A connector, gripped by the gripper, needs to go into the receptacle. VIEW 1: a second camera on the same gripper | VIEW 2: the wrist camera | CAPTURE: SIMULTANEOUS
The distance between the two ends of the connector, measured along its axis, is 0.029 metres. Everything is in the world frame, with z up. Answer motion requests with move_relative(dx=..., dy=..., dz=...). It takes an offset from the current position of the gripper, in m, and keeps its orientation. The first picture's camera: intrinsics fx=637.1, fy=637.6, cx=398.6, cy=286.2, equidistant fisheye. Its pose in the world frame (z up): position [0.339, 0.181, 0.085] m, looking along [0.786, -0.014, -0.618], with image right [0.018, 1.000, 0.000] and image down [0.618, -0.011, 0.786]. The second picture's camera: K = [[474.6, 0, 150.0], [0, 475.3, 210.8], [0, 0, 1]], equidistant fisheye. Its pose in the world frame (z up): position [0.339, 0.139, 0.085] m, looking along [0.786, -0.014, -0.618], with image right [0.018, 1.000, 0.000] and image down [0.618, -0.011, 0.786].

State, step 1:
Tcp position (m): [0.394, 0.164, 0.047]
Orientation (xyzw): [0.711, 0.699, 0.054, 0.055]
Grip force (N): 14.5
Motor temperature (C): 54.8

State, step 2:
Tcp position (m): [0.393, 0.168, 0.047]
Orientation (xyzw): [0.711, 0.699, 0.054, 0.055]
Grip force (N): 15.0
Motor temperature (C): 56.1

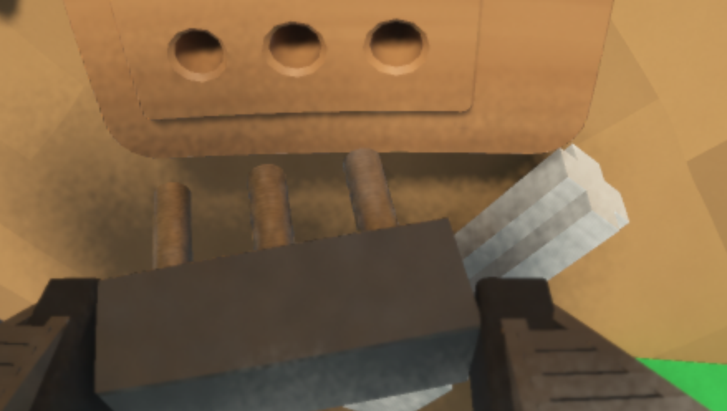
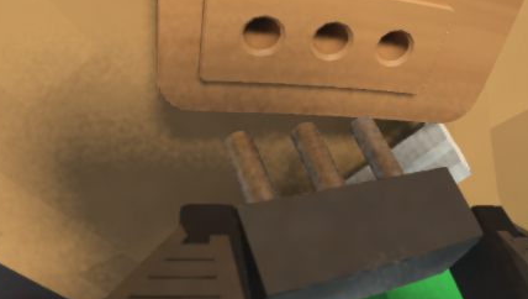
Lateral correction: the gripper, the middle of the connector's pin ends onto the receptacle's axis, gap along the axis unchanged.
move_relative(dx=-0.013, dy=0.004, dz=0.000)
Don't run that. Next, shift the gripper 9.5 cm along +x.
move_relative(dx=0.095, dy=0.000, dz=0.000)
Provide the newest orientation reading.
[0.711, 0.699, 0.054, 0.055]
